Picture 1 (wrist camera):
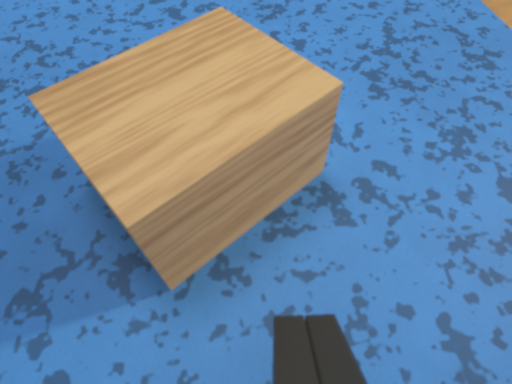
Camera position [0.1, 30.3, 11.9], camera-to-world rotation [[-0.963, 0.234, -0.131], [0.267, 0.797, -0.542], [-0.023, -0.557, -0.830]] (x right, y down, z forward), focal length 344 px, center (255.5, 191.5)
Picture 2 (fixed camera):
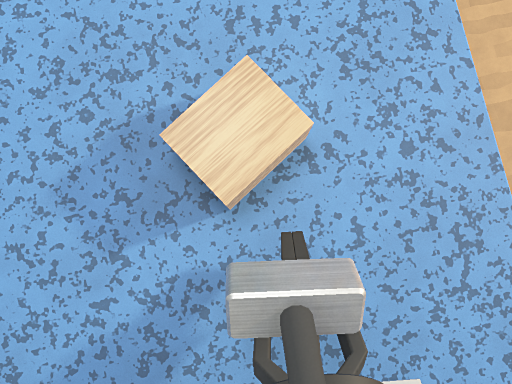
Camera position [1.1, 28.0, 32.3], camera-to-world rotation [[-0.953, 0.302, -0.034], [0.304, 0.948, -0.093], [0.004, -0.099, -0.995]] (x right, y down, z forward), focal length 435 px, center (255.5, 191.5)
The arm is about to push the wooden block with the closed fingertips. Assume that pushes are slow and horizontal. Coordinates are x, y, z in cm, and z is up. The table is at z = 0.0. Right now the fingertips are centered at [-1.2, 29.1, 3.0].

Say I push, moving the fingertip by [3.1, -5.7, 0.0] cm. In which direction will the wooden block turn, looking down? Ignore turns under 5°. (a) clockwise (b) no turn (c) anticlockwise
a
